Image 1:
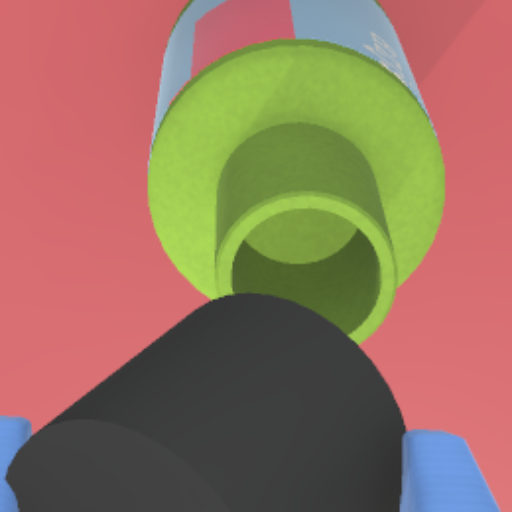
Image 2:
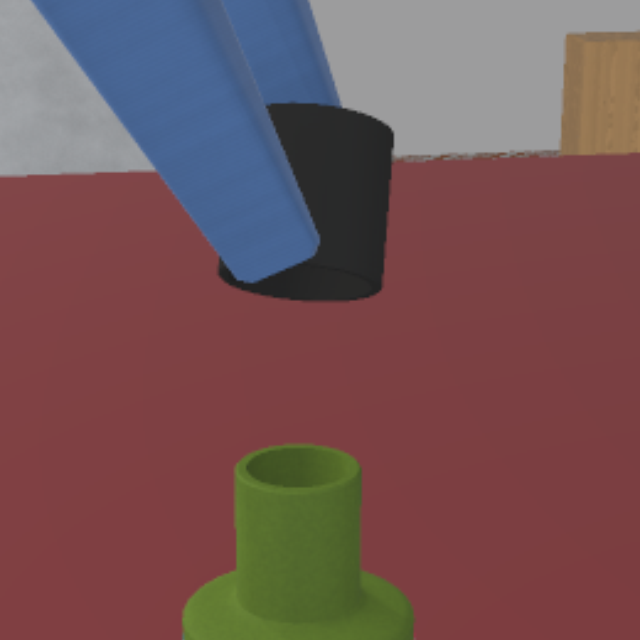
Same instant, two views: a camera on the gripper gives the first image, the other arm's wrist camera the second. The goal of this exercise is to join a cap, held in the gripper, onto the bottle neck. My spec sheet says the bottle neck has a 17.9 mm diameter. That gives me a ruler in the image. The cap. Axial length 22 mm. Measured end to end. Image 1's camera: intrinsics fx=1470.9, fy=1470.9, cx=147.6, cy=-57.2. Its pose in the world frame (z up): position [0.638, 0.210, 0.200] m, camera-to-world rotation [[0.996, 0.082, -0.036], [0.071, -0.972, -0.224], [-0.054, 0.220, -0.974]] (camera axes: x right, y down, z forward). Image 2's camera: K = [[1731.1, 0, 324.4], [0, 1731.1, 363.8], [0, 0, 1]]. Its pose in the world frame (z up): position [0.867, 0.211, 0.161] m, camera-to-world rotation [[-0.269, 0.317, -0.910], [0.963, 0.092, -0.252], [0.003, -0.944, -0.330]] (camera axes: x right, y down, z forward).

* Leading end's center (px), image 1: [282, 424]
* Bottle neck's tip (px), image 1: [306, 278]
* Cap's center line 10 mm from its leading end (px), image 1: [218, 487]
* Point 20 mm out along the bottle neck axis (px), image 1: [318, 382]
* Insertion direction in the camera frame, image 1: [0.05, -0.22, 0.97]
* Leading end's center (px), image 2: [299, 282]
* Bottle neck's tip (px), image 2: [298, 466]
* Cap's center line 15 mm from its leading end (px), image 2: [309, 178]
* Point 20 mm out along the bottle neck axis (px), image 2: [297, 332]
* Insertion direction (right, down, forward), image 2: [0.00, 0.94, 0.33]
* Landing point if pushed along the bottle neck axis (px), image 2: [300, 458]
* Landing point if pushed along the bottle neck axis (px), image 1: [272, 281]

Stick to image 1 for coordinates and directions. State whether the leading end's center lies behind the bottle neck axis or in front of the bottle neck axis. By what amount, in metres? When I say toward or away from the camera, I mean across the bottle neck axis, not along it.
0.000 m

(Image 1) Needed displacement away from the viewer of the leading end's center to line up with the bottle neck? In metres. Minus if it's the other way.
0.000

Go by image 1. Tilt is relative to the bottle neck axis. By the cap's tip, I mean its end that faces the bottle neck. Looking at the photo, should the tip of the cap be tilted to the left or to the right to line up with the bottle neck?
To the left.

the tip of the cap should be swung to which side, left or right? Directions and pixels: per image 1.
left

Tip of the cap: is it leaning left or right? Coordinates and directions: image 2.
Left.

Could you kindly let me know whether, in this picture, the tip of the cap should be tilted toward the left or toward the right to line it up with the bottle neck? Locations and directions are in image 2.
The tip should be tilted toward the right.

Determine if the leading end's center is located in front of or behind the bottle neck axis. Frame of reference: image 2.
Behind

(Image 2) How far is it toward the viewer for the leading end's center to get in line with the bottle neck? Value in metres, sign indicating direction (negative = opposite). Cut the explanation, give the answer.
0.003
